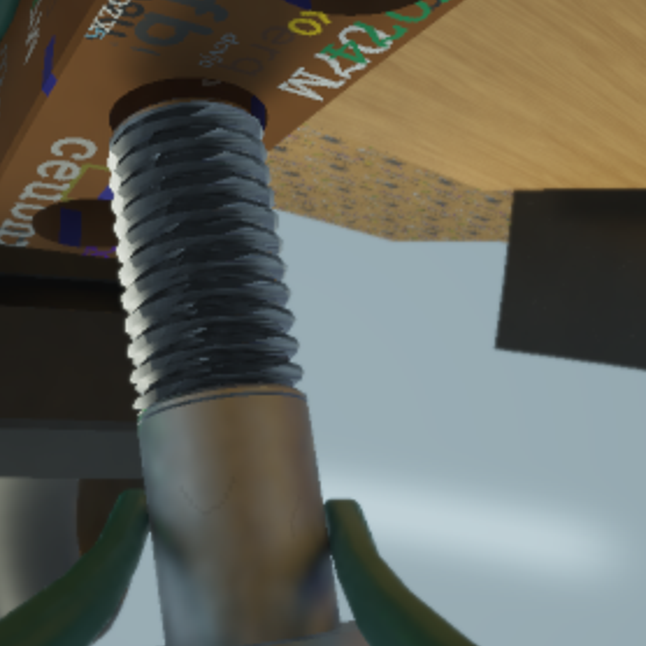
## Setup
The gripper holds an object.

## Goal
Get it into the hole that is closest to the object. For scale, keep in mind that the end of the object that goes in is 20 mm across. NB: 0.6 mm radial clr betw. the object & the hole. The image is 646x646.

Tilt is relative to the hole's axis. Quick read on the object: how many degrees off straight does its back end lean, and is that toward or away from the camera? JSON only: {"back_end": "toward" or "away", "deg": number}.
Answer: {"back_end": "toward", "deg": 2}
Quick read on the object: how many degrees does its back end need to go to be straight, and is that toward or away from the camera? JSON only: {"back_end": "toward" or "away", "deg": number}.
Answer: {"back_end": "away", "deg": 2}
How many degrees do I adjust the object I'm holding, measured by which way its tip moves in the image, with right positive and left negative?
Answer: 7°
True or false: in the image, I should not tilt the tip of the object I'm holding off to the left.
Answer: True
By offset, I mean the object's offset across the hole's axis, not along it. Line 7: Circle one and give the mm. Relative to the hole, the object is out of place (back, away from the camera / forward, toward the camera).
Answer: Forward, toward the camera, 4 mm
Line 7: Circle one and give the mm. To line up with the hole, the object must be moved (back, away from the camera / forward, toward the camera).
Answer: Back, away from the camera, 4 mm
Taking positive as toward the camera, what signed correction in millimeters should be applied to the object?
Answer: -4 mm
